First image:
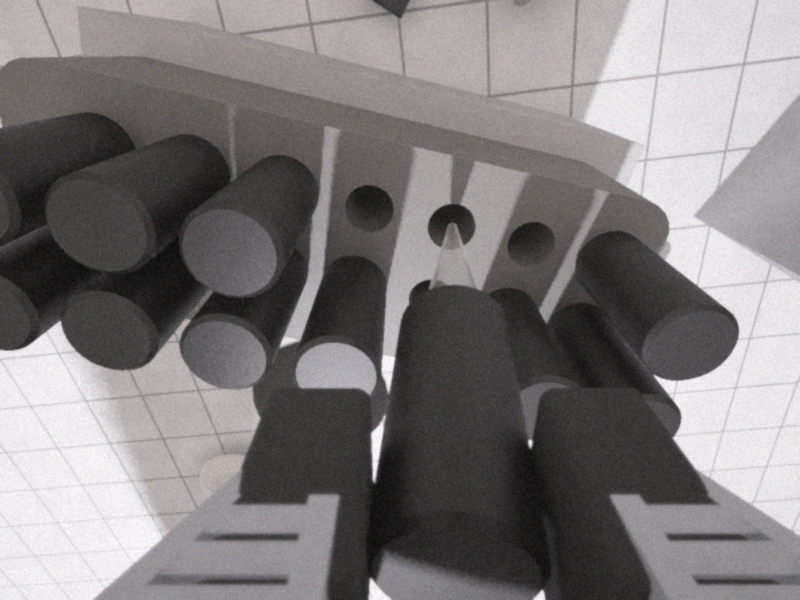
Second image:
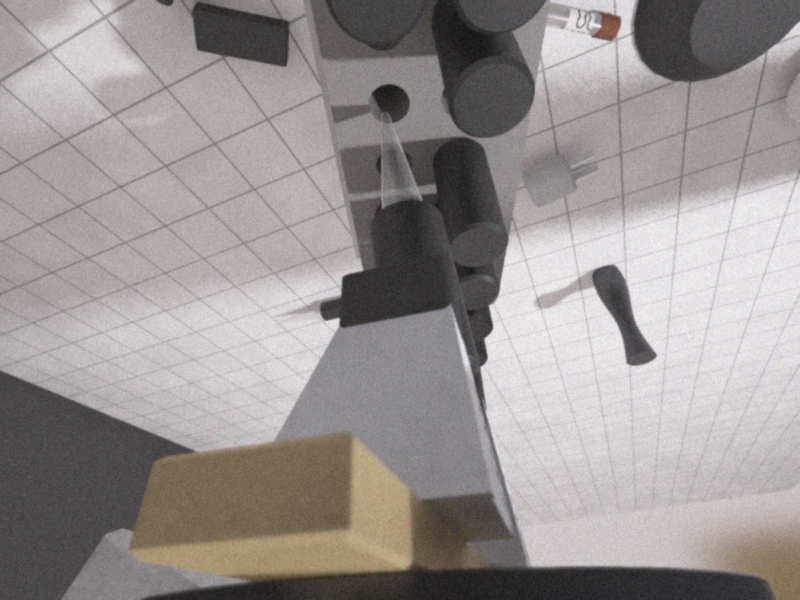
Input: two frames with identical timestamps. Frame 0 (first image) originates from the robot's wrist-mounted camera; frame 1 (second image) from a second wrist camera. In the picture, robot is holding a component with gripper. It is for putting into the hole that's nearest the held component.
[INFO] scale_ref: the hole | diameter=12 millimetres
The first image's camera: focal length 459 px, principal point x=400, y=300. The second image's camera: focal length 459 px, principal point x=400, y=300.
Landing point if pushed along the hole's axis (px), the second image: x=384, y=107
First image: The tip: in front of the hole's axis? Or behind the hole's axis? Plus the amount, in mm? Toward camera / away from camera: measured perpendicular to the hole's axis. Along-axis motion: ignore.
1.6 mm in front
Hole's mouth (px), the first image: x=451, y=227
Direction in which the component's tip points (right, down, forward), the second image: [-0.14, -0.83, 0.54]
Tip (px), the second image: x=384, y=115
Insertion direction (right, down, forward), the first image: [0.00, -0.47, 0.88]
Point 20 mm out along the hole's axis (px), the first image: x=461, y=259
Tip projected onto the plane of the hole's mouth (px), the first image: x=450, y=221
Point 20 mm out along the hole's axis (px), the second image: x=391, y=145
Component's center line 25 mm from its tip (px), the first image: x=452, y=277
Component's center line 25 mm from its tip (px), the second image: x=396, y=175
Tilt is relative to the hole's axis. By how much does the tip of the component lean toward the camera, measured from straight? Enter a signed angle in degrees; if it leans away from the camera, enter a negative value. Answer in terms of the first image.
2°
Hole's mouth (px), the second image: x=389, y=104
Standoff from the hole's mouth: 4.3 mm
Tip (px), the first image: x=452, y=227
